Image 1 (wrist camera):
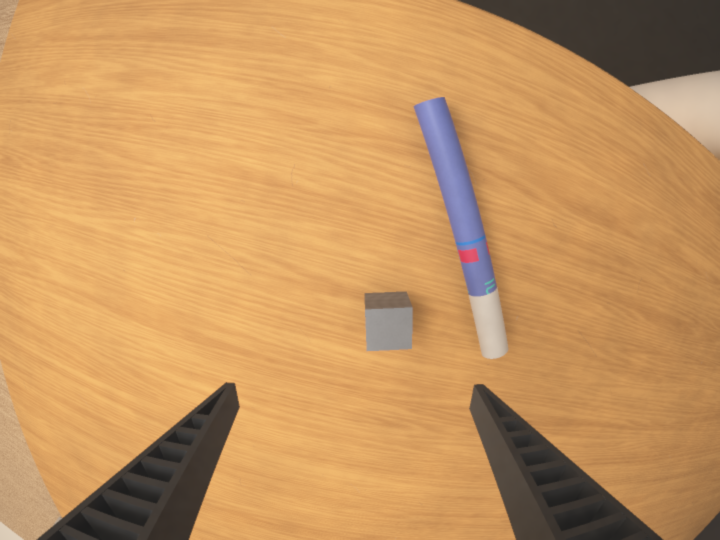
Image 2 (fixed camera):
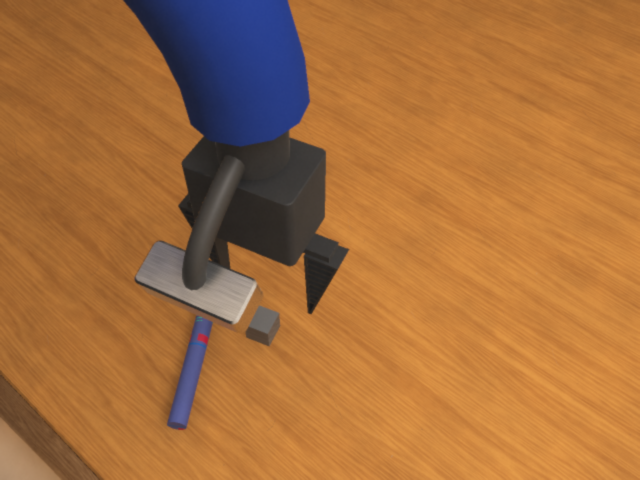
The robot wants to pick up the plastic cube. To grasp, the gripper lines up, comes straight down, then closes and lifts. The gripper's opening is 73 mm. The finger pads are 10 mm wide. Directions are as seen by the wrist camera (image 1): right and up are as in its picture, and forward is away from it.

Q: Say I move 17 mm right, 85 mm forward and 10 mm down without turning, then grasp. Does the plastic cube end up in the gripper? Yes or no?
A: No

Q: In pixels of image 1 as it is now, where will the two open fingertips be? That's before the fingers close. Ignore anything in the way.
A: [320, 359] and [453, 358]

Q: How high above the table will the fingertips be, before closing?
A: 13 mm

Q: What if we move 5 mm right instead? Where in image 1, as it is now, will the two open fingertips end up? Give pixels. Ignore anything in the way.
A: [253, 396] and [487, 395]

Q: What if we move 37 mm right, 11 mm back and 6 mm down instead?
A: [354, 431] and [583, 411]
